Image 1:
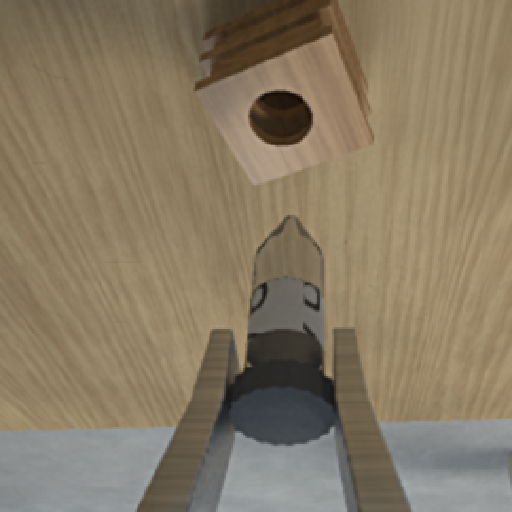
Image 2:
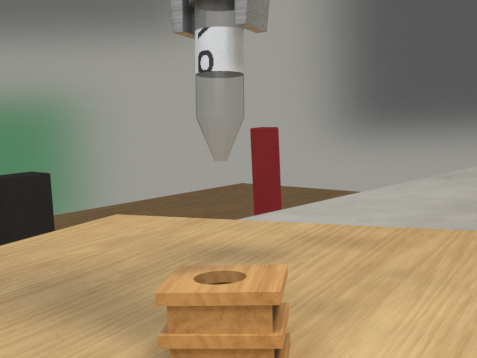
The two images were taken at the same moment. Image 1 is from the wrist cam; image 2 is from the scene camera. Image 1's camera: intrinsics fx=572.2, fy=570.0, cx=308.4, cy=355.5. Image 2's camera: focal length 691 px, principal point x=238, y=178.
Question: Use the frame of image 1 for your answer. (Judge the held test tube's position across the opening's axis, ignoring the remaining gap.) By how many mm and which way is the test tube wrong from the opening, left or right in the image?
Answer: 3.6 mm right
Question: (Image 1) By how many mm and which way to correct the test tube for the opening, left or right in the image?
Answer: 3.6 mm left
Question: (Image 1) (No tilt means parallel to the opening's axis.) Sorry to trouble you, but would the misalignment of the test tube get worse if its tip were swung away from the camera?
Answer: Yes
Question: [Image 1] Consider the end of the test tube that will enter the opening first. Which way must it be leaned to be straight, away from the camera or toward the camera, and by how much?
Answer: Toward the camera, 6.2°
